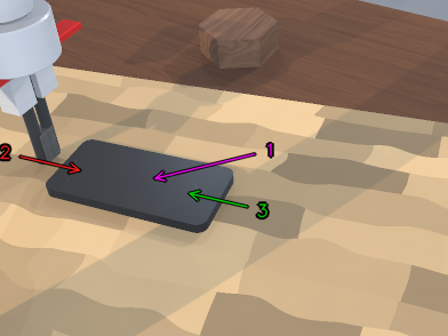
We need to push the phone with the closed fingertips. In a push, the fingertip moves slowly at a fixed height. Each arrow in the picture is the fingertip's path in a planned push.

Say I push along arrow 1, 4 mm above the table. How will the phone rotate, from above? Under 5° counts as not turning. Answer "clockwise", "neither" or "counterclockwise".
clockwise
